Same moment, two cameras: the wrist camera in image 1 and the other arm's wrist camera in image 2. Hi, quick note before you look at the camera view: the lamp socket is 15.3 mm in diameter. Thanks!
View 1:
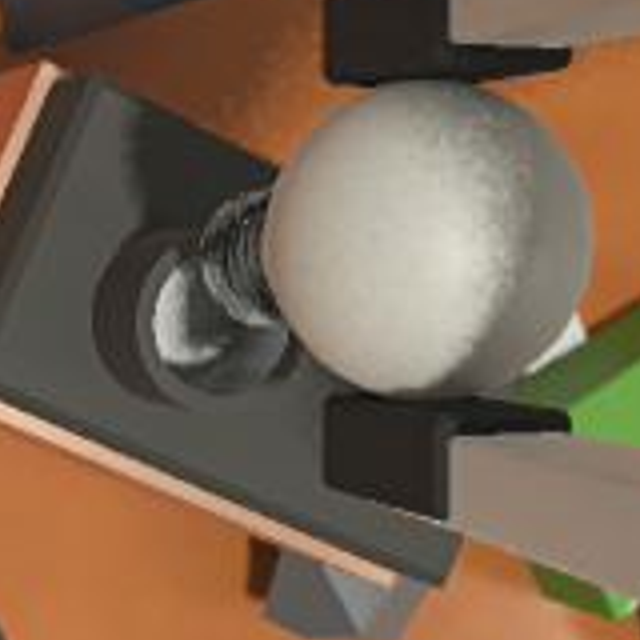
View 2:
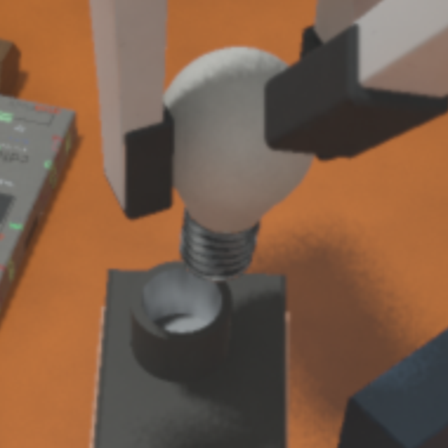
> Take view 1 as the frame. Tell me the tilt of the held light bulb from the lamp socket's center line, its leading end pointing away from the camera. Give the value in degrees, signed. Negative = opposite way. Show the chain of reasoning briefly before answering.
If it were straight, the held light bulb would be seen about 25° from end-on
It's seen about 27° from end-on
Its tail end leans 27 - 25 = 2° farther from the camera, so its leading end points closer to the camera
So: -2
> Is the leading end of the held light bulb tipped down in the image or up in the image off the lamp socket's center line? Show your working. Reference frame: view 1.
Leading end at (260, 258)
30 mm back along its center line: (424, 240)
If it were straight, that would be at (414, 262)
The difference has a component of 23.0 px up in the image
At about 12.07 px/mm, that's 23.0 / 12.07 = 1.9 mm
Its tail end leans asin(1.9 / 30) = 4° that way, so its leading end points down in the image
So: down
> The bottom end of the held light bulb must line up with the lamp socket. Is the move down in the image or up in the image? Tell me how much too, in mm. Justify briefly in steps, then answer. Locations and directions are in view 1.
Leading end at (260, 258), lamp socket at (222, 322)
Gap along the axis ≈ 9.8 mm
Pushed straight in, it lands at (220, 257)
Its miss has a component of 64.5 px up in the image
Scale that way ≈ 9.62 px/mm
Offset = 64.5 / 9.62 = 6.7 mm
So: 6.7 mm down
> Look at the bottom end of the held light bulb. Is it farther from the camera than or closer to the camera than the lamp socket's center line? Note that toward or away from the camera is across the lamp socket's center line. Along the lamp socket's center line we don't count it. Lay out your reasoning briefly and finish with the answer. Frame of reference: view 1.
View 1: leading end at (260, 258), lamp socket at (222, 322)
View 2: leading end at (215, 254), lamp socket at (181, 299)
Let g be the gap along the axis, d the offset away from view 1's camera, and s the offset downward in view 1
s ≈ -6.7 mm
In view 1 it looks 3.0 mm out along the axis: 0.41 g + 0.91 d + 0.04 s = 3.0
In view 2 it looks 8.4 mm out along the axis: 0.63 g - 0.74 d - 0.26 s = 8.4
Solving: g = 9.7 mm, d = -0.8 mm
So: closer
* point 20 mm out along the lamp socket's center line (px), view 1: (309, 332)
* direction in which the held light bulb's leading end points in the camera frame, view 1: [-0.38, 0.06, 0.92]
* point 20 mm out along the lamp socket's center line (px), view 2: (183, 228)
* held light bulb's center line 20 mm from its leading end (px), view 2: (228, 177)
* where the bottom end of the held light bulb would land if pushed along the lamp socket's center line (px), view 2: (213, 288)
